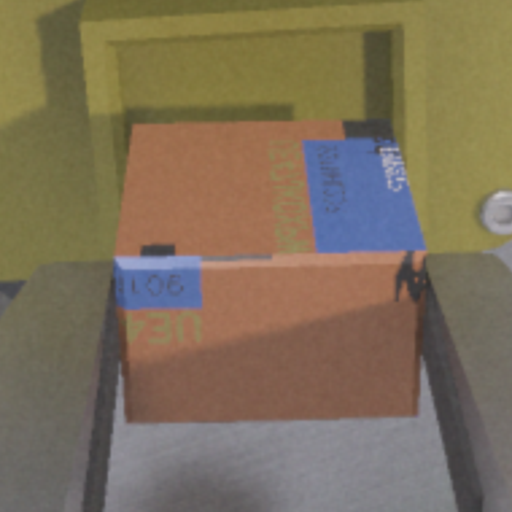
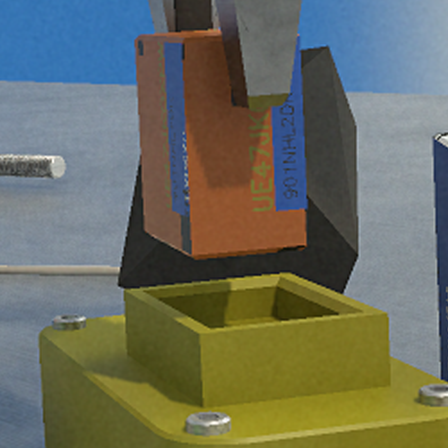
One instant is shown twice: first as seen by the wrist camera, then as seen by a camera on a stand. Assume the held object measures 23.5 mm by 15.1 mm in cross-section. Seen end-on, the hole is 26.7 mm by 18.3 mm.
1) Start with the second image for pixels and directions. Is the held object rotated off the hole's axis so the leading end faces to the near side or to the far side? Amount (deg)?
0.0 degrees

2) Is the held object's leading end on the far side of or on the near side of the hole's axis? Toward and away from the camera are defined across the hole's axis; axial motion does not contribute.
near side

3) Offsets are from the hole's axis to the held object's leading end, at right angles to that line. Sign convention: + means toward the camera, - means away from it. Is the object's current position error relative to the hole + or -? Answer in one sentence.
The error is +.

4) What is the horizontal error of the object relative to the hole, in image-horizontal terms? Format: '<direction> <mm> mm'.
left 2.9 mm

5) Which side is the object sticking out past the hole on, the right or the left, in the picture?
left

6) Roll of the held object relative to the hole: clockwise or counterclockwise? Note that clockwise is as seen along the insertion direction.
clockwise

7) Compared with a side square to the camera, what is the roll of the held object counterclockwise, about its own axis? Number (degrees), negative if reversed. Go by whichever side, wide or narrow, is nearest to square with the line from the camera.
16.6
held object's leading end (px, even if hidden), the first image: (262, 193)
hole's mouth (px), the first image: (259, 130)
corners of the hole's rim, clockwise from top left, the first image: (114, 50), (392, 33), (396, 205), (132, 222)
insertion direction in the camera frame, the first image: [-0.01, -0.39, 0.92]
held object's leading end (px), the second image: (223, 242)
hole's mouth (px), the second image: (247, 300)
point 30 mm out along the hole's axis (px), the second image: (237, 73)
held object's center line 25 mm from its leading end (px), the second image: (213, 51)
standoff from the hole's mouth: 8.1 mm
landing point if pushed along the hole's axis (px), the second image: (226, 303)
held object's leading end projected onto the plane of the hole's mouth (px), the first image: (260, 158)
